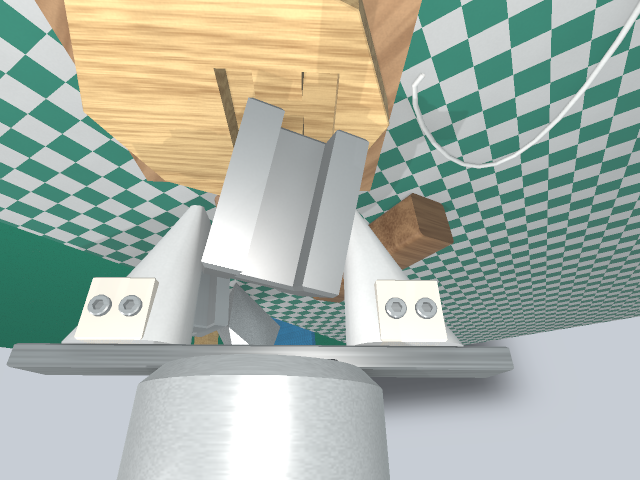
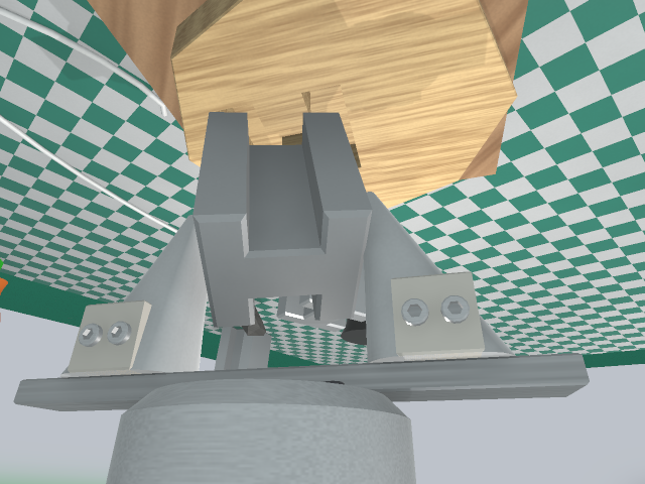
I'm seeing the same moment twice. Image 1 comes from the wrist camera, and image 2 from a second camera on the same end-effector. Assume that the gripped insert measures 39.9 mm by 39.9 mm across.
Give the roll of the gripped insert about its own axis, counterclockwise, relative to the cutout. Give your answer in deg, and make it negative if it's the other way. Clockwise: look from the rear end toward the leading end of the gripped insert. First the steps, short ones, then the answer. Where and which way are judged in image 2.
Across its leading end, its midline runs from (220, 166) to (330, 164)
Matched to the cutout, that would run from (224, 181) to (328, 149)
So it's rolled about 19° clockwise
Final answer: -19

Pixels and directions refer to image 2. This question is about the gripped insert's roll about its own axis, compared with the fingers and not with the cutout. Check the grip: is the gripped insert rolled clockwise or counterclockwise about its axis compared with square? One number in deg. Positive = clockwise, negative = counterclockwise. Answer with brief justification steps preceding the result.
Across its leading end, its midline runs from (220, 166) to (330, 164)
Square in the fingers, that would run from (223, 179) to (328, 151)
So it's rolled about 16° clockwise
Final answer: 16

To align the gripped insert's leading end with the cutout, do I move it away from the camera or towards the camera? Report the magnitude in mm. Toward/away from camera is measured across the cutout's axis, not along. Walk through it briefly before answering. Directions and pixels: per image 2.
Image 2: leading end at (276, 165), cutout at (295, 141)
Image 1: leading end at (296, 142), cutout at (280, 119)
Let g be the gap along the axis, d the offset away from image 2's camera, and s the offset to the right in image 2
s ≈ -6.6 mm
In image 2 it looks 8.0 mm out along the axis: 0.74 g + 0.68 d + 0.02 s = 8.0
In image 1 it looks 7.0 mm out along the axis: 0.69 g - 0.71 d - 0.12 s = 7.0
Solving: g = 10.0 mm, d = 1.0 mm
Final answer: towards, 1.0 mm

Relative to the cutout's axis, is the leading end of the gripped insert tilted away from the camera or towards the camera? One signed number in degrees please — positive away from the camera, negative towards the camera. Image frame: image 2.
19

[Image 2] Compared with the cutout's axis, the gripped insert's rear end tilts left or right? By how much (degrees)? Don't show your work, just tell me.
right, 4 degrees
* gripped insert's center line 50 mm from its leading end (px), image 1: (262, 278)
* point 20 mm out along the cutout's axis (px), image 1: (275, 161)
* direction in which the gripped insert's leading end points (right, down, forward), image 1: [0.21, -0.95, 0.21]
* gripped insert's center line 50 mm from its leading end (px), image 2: (285, 271)
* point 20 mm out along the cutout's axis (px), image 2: (295, 187)
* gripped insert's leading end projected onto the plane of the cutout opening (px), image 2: (276, 143)
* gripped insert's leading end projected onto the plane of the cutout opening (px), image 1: (297, 122)
